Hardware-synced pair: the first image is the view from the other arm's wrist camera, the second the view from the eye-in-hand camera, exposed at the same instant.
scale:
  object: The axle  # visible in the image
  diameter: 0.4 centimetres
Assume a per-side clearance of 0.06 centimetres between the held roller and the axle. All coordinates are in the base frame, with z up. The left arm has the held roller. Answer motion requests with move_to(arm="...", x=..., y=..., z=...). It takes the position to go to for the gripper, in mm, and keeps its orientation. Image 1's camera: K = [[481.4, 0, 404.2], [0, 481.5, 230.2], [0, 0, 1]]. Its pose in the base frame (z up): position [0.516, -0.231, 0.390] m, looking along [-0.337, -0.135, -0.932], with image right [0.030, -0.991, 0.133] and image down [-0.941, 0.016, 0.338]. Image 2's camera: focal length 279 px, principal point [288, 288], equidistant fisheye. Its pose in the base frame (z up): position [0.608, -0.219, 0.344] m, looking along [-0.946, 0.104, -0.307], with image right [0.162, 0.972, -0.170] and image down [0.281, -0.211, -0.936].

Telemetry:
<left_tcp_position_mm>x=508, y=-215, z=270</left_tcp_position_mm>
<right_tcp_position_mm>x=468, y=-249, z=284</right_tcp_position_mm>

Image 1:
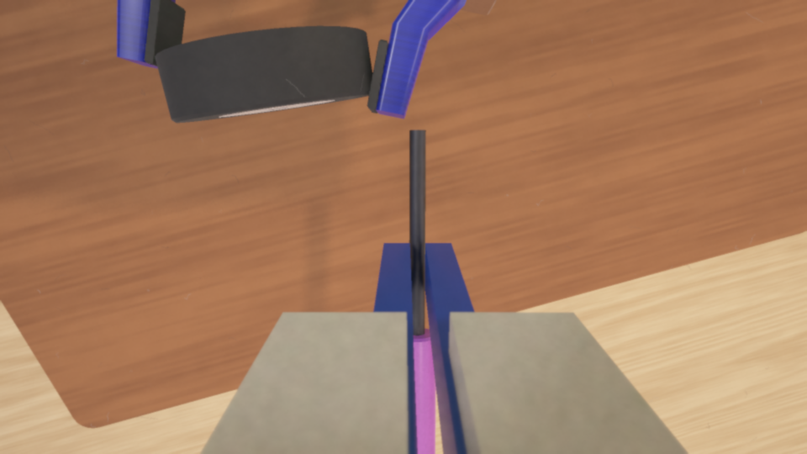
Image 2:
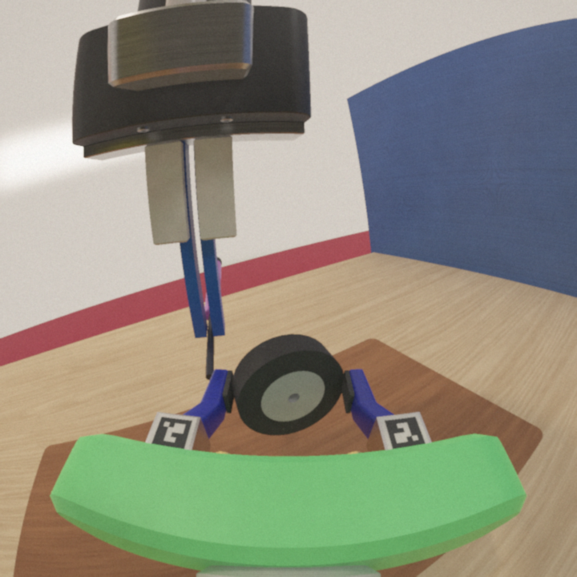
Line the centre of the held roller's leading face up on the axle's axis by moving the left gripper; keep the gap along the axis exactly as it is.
move_to(arm="left", x=509, y=-248, z=275)

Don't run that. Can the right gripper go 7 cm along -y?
move_to(arm="right", x=468, y=-319, z=284)
